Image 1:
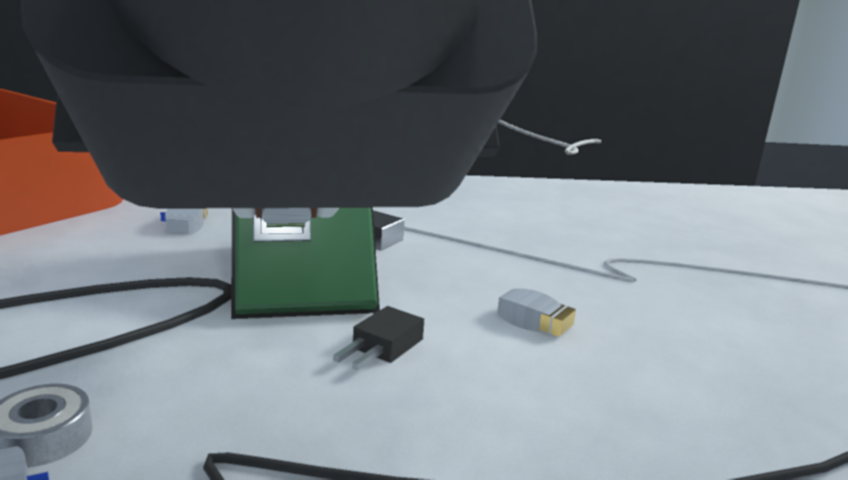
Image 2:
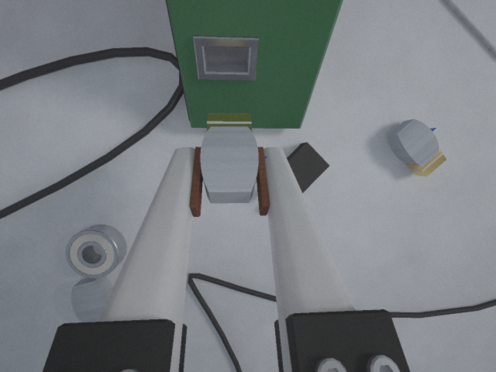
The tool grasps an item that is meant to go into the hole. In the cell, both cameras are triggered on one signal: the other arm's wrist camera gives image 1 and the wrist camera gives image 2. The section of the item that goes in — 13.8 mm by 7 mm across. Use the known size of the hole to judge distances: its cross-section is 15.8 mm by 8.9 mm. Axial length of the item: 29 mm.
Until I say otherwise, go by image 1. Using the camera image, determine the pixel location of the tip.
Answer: [285, 218]
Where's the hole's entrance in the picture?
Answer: [282, 222]
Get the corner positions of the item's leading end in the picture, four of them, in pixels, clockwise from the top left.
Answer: [266, 210], [303, 210], [304, 227], [266, 227]
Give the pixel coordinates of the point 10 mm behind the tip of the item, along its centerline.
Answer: [285, 210]
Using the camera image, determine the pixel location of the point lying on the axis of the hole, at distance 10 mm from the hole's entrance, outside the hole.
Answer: [282, 212]
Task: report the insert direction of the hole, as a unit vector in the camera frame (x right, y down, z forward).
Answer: [-0.20, 0.35, 0.91]
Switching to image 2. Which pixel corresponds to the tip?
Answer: [229, 120]
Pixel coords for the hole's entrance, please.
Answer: [226, 61]
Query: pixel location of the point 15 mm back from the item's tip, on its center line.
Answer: [229, 157]
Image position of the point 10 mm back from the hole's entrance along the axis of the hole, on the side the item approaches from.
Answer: [226, 76]
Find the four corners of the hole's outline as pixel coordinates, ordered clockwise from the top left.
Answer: [203, 47], [249, 48], [247, 73], [206, 72]
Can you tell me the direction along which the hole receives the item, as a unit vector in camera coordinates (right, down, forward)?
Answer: [-0.04, -0.83, 0.55]
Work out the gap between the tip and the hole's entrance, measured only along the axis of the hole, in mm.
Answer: 22.9 mm
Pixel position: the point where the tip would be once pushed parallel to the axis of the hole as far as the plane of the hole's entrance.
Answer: [229, 81]
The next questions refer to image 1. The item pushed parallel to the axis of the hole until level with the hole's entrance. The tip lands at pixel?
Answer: [284, 240]
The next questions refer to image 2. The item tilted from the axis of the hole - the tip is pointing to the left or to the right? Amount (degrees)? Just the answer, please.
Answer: 0°
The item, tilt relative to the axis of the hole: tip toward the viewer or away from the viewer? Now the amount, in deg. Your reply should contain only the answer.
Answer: toward, 4°
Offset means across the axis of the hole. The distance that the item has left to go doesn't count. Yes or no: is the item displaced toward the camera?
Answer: No
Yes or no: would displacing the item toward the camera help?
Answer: Yes
